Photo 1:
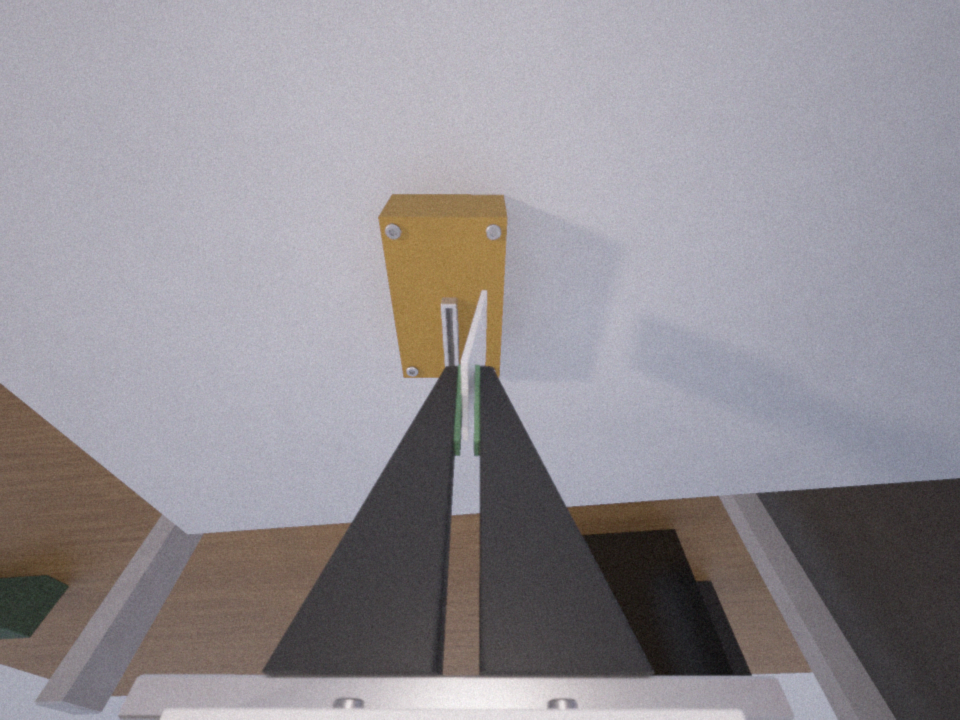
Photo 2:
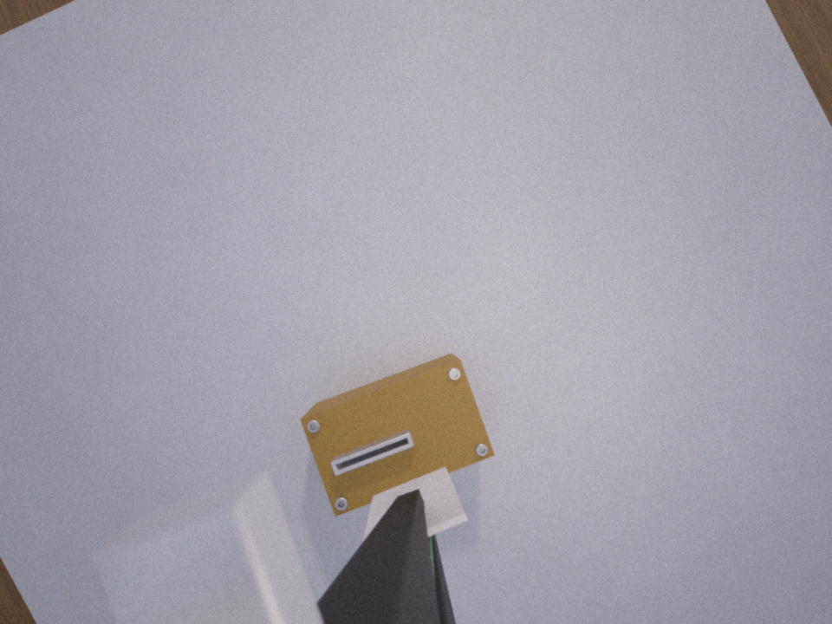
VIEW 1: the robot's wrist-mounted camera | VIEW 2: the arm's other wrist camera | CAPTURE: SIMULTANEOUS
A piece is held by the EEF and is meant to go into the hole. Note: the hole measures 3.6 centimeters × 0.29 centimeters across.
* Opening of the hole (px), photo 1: (450, 341)
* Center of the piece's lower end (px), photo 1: (483, 327)
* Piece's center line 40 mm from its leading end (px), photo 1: (469, 385)
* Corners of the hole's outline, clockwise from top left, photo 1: (445, 308), (452, 308), (454, 370), (449, 370)
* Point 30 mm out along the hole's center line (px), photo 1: (446, 384)
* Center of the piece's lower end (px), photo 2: (410, 483)
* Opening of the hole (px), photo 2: (372, 454)
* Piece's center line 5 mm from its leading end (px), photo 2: (410, 487)
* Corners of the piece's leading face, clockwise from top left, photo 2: (373, 495), (445, 466), (447, 470), (374, 500)
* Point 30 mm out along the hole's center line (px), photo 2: (365, 486)
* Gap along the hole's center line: 7.8 mm
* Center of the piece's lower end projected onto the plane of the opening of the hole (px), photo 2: (410, 475)
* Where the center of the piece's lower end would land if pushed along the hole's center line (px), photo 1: (483, 317)
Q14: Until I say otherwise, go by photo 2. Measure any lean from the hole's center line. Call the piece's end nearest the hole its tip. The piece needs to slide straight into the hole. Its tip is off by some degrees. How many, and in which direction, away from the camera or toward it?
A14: 8 degrees, away from the camera.
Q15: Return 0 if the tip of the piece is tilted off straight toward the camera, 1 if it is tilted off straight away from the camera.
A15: 1
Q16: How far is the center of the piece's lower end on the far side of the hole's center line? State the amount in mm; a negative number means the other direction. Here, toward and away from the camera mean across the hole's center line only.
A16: 8.6
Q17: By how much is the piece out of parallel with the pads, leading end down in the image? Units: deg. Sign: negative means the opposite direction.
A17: 8
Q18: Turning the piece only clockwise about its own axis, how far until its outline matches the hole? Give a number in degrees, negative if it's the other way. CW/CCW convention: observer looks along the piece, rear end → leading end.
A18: 0
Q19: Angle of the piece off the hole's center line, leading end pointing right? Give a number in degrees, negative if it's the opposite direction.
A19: 1
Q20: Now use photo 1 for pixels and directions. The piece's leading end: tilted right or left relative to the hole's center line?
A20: Right
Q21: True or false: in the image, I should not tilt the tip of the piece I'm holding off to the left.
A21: False
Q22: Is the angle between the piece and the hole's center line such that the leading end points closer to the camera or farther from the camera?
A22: Farther
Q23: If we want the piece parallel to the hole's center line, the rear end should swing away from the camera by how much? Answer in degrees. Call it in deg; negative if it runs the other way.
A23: 2
